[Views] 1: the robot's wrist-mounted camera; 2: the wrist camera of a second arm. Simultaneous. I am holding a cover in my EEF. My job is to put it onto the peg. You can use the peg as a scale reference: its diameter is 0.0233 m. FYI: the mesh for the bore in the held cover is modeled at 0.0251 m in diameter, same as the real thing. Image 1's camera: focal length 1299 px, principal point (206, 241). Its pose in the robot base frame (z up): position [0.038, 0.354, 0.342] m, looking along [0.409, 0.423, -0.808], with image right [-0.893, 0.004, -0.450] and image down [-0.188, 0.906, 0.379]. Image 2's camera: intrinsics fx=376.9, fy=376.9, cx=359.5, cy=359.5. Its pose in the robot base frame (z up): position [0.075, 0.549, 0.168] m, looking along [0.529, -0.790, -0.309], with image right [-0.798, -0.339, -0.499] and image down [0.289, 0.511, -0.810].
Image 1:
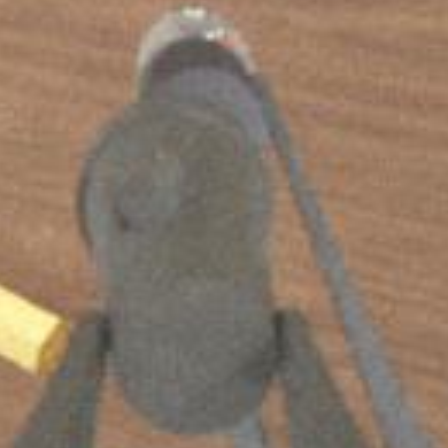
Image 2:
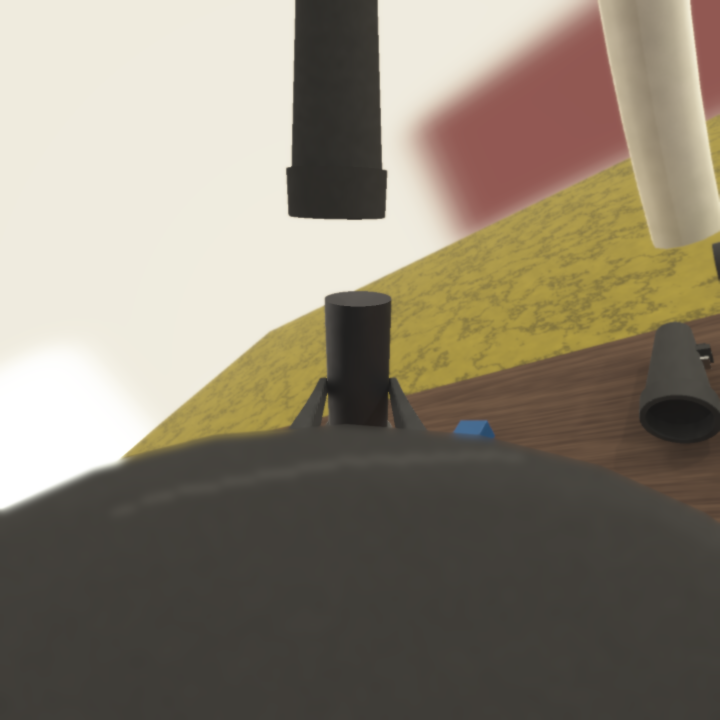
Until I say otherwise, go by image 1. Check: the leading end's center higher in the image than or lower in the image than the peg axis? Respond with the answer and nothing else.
Lower

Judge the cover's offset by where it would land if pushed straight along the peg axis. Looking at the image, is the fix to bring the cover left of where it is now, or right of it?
The fix is to bring it right.

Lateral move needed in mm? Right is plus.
5.4 mm

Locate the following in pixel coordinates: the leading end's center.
(173, 185)

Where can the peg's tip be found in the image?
(202, 132)

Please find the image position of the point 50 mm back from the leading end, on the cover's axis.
(185, 277)

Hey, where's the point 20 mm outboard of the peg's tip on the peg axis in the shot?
(205, 154)

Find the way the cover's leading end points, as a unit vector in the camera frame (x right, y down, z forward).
[-0.05, -0.27, 0.96]

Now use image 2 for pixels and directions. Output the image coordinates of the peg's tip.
(357, 298)

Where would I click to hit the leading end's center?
(337, 216)

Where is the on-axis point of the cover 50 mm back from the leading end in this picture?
(336, 12)

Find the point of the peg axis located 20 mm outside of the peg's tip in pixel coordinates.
(357, 237)

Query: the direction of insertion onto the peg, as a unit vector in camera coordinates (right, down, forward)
[0.00, 0.92, 0.38]

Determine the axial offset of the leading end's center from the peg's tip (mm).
26.2 mm

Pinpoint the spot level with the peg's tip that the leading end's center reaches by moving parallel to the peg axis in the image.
(339, 299)

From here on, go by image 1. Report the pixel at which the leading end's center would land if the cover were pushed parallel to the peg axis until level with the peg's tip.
(172, 153)
